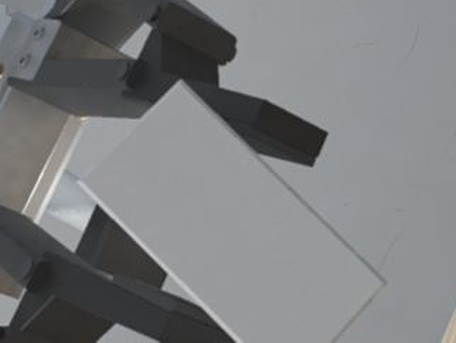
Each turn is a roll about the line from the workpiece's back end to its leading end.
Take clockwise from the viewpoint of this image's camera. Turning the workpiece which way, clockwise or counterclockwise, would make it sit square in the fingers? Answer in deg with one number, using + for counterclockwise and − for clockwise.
21.1

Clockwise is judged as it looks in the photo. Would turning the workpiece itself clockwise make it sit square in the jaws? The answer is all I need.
No

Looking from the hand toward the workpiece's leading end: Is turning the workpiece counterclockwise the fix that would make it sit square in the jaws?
No

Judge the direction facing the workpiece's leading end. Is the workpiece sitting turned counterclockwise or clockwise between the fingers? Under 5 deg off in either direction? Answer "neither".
Clockwise
